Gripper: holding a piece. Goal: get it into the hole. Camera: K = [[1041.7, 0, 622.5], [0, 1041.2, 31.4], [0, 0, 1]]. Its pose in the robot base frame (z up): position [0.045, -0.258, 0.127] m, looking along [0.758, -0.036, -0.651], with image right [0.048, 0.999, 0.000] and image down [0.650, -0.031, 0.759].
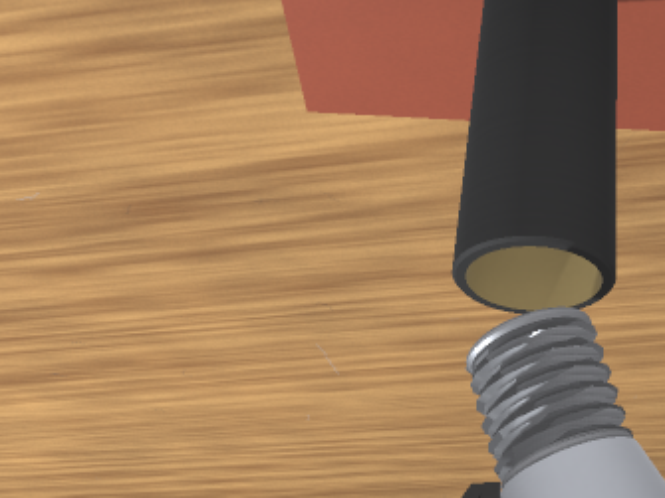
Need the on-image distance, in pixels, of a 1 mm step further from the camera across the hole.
4.3
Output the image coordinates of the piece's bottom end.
(528,339)
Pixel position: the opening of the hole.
(534,280)
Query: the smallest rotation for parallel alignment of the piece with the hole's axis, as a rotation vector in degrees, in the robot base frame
[20, -3, 0]
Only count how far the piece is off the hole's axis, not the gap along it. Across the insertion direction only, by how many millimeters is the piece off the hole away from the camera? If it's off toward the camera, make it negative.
-1.6 mm
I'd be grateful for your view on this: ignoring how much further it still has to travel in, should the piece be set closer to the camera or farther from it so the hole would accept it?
farther
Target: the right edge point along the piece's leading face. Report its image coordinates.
(589,320)
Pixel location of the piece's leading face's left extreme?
(465,358)
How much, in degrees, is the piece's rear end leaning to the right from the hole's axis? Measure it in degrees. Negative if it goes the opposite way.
20
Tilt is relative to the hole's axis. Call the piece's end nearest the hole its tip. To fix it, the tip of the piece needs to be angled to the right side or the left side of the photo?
It needs to be angled to the right side.
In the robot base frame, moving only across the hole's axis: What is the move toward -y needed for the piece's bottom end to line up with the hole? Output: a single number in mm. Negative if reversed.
0.0
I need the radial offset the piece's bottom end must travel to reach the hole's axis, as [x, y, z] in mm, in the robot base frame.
[1.6, 0.0, 0.0]
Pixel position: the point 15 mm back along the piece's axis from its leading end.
(573,481)
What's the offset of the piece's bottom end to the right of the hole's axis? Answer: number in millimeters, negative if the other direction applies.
-0.2
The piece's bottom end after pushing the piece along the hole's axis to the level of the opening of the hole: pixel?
(532,273)
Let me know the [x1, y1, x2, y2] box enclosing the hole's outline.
[465, 246, 602, 310]
